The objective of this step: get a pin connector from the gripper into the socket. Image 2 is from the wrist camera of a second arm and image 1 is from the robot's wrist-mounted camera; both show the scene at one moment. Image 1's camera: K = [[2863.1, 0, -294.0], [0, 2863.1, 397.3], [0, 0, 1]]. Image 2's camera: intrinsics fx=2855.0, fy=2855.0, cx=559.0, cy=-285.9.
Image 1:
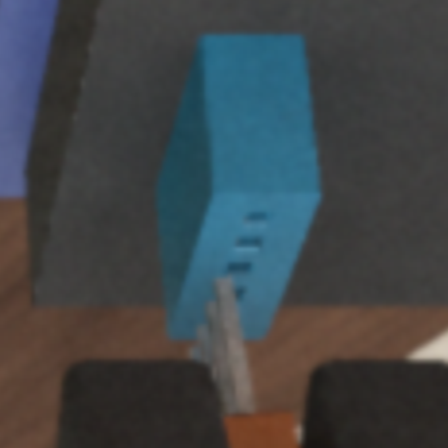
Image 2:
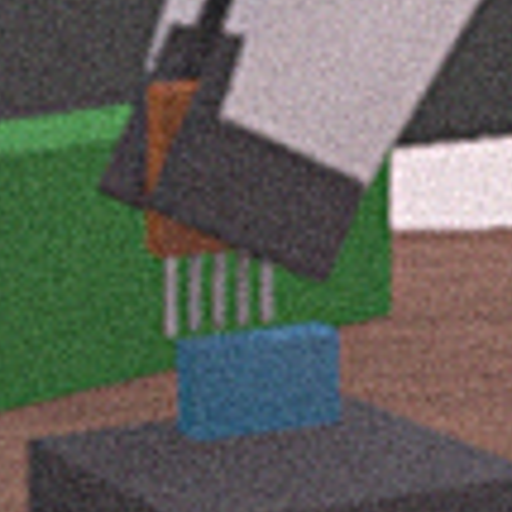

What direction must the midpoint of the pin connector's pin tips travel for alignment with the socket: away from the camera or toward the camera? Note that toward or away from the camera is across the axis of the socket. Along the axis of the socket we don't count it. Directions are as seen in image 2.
away
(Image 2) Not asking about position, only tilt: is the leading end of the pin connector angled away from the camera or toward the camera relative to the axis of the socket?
away
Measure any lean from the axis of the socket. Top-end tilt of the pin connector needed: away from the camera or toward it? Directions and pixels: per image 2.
The top end needs tilting 4.6° away from the camera.
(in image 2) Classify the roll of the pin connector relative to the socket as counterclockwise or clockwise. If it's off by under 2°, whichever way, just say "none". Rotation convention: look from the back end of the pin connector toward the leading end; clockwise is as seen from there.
none
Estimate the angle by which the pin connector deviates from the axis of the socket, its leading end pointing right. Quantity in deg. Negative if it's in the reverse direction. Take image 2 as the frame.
-1.1
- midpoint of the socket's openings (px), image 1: (240, 269)
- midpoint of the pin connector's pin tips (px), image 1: (205, 326)
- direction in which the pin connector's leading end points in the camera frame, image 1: [-0.08, -0.91, 0.41]
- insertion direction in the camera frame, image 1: [0.00, -0.90, 0.43]
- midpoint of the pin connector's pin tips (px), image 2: (217, 326)
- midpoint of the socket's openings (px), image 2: (259, 336)
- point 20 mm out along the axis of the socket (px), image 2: (259, 129)
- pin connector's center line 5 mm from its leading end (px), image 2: (218, 275)
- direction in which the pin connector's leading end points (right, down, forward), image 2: [-0.03, 1.00, 0.07]
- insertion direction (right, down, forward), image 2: [0.00, 1.00, -0.01]
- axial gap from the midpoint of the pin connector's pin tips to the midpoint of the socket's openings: 1 mm
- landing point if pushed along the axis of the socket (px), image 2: (217, 338)
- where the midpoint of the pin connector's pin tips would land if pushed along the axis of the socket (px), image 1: (204, 306)
